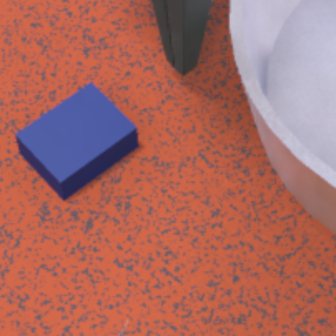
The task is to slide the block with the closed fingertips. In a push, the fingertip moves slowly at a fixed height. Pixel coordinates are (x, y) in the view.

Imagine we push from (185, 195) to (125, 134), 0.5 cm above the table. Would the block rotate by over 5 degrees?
Yes.
